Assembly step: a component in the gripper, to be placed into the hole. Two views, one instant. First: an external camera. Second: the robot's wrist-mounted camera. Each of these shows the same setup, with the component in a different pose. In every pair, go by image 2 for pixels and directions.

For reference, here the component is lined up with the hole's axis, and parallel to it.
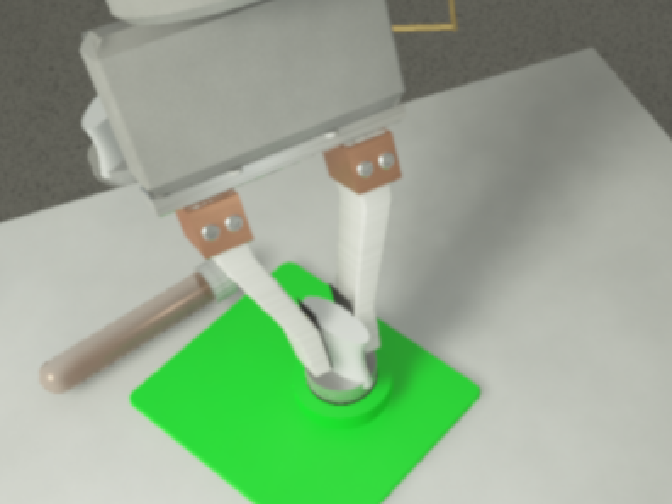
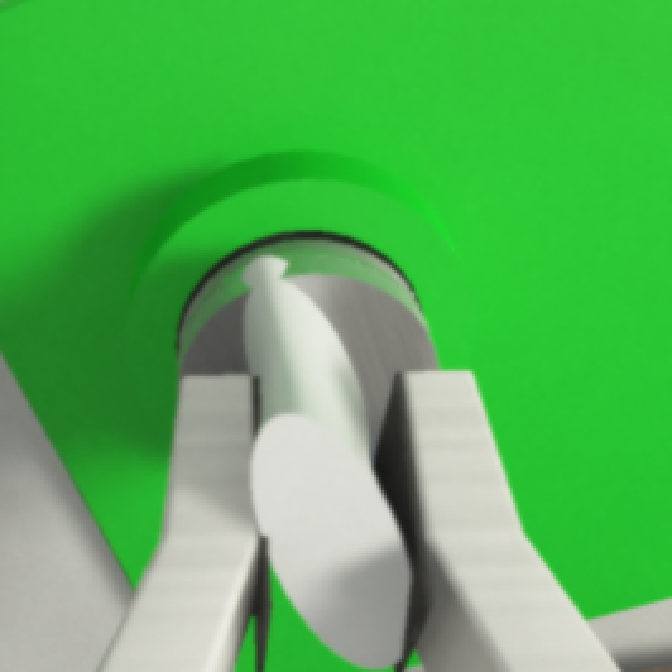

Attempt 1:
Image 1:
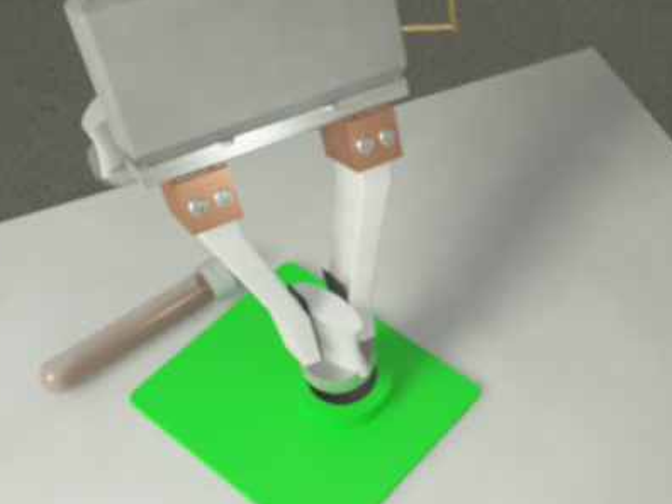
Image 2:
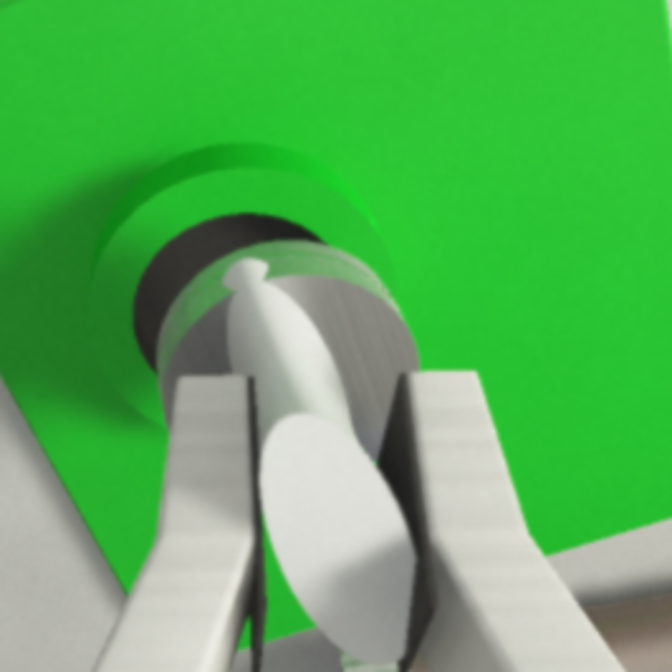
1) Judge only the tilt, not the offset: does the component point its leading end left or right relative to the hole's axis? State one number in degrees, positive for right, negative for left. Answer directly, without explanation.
-3
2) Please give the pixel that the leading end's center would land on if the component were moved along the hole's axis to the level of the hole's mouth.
(263, 283)
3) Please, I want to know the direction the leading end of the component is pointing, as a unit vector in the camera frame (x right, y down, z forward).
[-0.09, -0.54, 0.84]

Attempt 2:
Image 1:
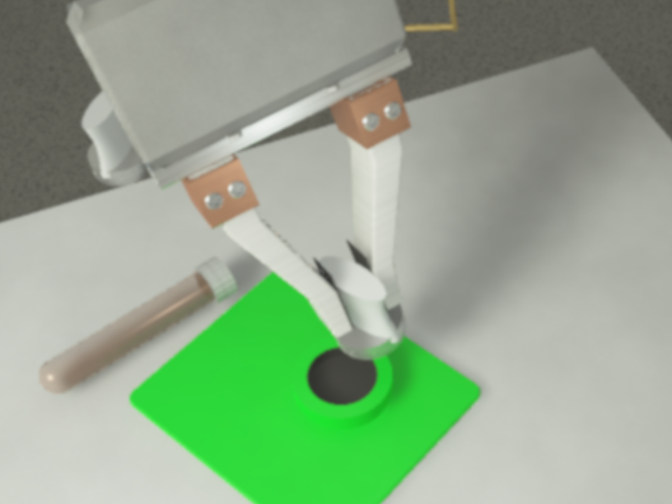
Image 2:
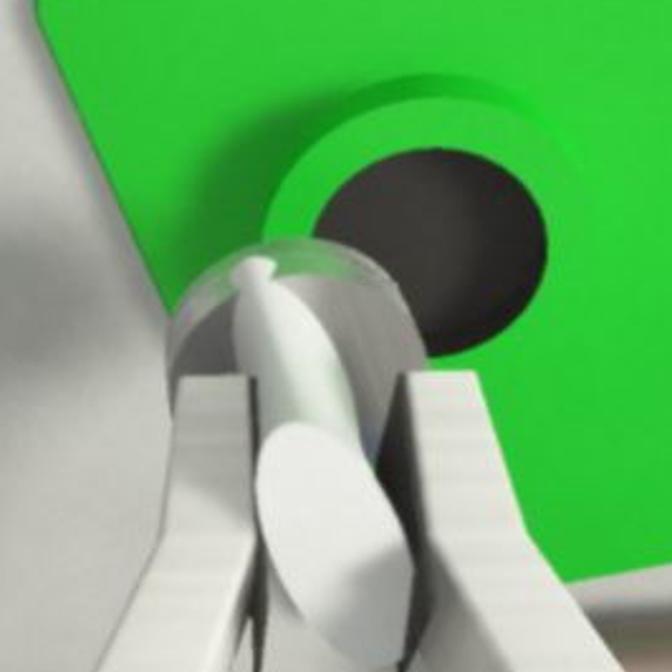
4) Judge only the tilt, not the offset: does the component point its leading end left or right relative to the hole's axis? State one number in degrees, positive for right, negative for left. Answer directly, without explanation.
-10
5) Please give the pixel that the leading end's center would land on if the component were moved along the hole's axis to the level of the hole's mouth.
(291, 284)
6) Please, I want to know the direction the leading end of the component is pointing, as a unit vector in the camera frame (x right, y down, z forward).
[-0.06, -0.57, 0.82]

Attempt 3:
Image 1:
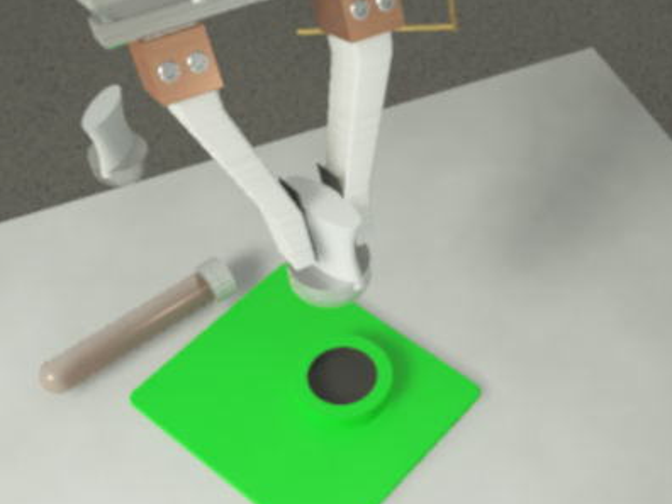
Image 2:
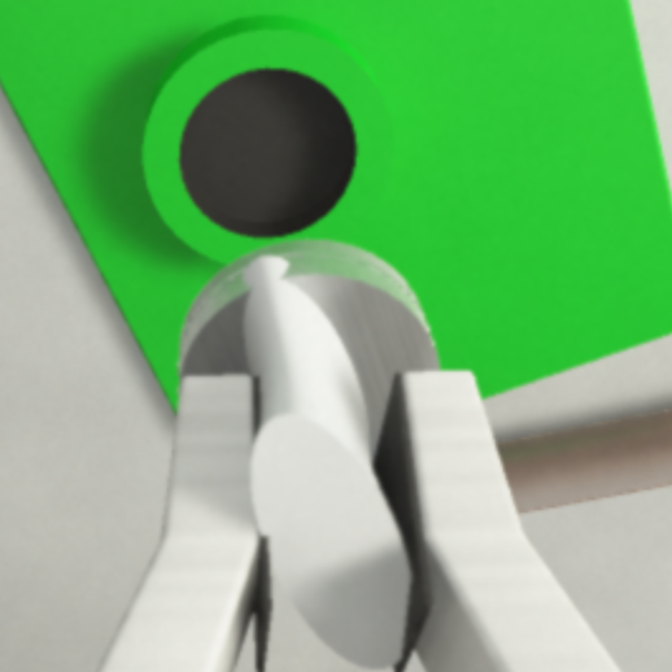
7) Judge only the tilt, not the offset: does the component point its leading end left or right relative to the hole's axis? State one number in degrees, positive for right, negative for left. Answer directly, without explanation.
0
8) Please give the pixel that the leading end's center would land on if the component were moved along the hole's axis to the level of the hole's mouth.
(267, 155)
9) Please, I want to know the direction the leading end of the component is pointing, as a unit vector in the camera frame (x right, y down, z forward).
[0.01, -0.55, 0.84]

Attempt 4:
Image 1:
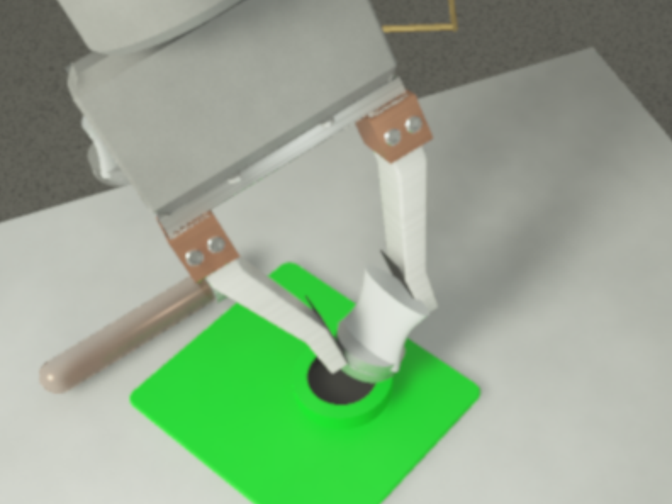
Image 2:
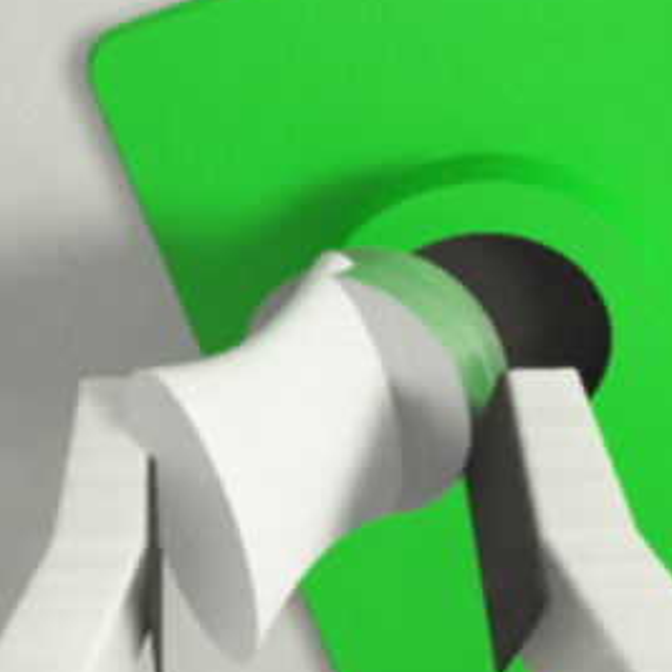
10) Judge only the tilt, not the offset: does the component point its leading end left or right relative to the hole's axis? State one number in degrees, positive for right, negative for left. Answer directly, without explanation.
27
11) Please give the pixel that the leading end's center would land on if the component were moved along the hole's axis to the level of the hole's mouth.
(400, 333)
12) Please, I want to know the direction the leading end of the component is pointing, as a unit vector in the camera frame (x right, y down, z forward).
[0.64, -0.44, 0.63]
